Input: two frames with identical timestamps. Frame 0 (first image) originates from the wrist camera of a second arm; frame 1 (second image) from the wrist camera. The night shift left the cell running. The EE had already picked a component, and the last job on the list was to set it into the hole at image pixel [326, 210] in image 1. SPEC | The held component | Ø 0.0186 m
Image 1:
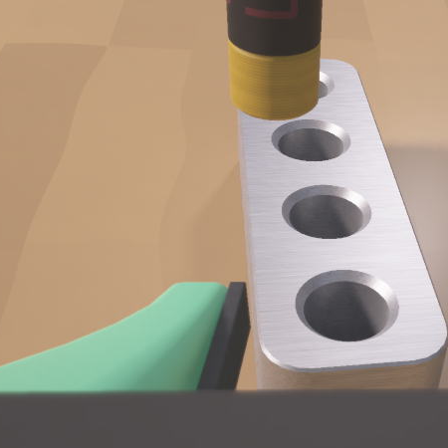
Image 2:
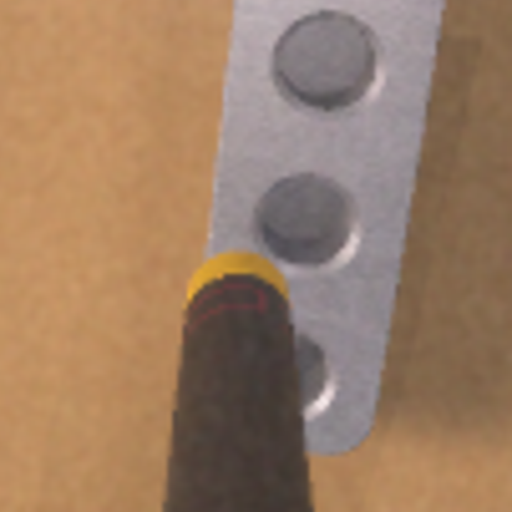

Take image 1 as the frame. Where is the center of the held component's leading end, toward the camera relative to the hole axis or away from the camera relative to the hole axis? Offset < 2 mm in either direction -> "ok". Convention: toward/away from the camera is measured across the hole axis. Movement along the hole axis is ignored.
Toward

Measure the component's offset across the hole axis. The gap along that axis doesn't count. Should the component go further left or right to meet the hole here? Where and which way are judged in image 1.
right

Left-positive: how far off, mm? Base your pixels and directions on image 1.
12.7 mm
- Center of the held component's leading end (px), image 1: x=274, y=100
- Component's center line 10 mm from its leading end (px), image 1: x=274, y=57
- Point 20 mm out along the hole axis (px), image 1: x=330, y=142
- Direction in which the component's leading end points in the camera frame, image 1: [-0.08, 0.75, 0.65]
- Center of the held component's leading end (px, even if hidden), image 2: x=238, y=297
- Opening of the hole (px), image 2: x=306, y=226
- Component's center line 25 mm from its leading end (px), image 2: x=238, y=344
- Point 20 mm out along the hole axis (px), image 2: x=312, y=252
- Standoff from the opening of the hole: 34.5 mm
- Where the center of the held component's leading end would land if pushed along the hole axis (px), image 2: x=238, y=246
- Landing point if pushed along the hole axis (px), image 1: x=275, y=227

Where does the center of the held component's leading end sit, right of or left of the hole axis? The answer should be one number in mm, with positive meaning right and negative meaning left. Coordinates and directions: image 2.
-14.5

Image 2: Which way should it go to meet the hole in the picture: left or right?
Right
